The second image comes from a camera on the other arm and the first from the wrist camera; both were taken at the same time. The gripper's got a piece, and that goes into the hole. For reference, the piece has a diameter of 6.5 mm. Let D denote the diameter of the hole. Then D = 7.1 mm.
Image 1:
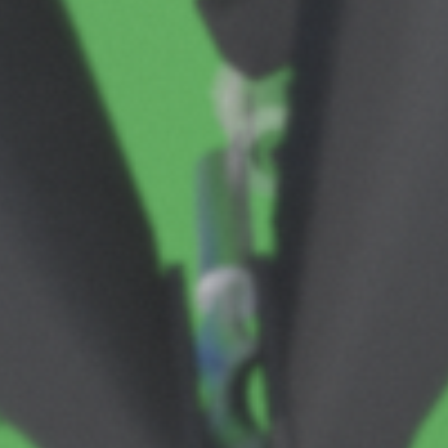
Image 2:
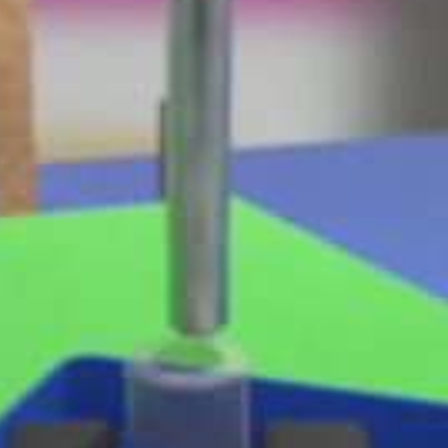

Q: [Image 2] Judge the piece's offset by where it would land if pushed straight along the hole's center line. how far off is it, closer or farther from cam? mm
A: farther, 7 mm

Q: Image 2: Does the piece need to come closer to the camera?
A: Yes.

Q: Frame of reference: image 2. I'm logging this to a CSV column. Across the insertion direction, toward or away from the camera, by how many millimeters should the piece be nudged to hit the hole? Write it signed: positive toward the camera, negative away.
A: 7

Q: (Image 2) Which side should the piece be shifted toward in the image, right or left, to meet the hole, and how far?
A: Left, 1 mm
